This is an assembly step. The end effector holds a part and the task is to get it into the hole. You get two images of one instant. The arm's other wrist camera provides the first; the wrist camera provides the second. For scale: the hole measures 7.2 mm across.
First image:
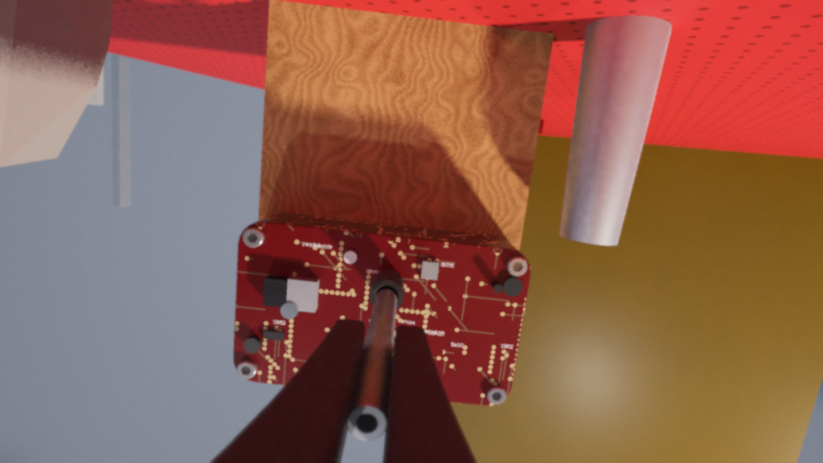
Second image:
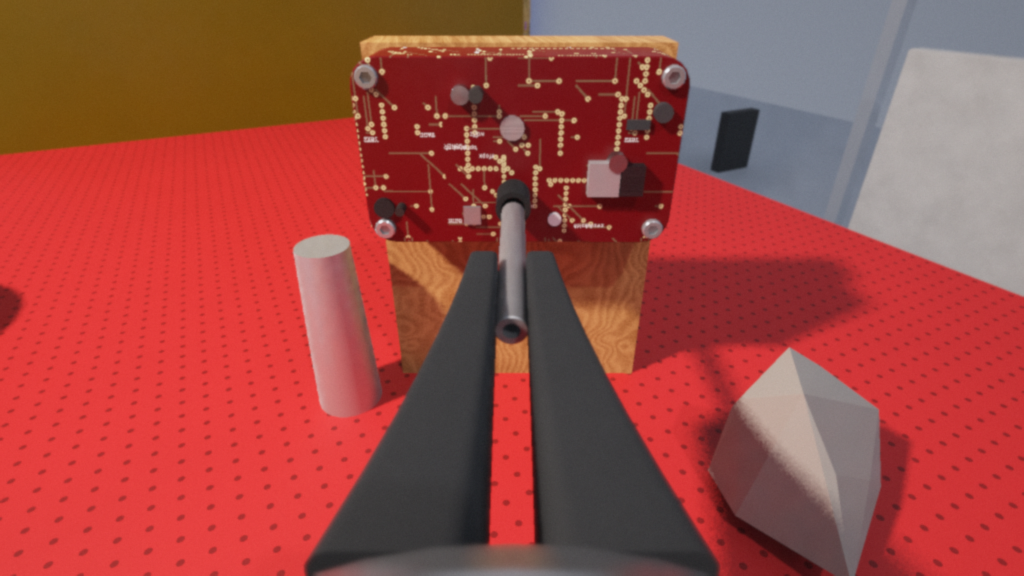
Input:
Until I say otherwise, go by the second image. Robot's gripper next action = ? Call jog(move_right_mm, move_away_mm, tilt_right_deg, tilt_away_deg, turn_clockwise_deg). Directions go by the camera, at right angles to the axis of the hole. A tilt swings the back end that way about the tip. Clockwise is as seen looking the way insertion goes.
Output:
jog(0.0, 0.0, 0, 0, 0)
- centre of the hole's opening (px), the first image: [386, 296]
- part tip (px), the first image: [385, 299]
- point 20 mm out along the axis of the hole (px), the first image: [382, 320]
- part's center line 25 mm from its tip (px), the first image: [380, 333]
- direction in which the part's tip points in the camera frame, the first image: [-0.01, -0.18, 0.98]
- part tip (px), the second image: [513, 213]
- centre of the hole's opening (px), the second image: [513, 209]
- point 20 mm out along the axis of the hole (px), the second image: [513, 236]
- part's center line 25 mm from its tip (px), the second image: [512, 249]
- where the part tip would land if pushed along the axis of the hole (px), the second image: [513, 209]
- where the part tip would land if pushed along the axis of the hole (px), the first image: [386, 296]
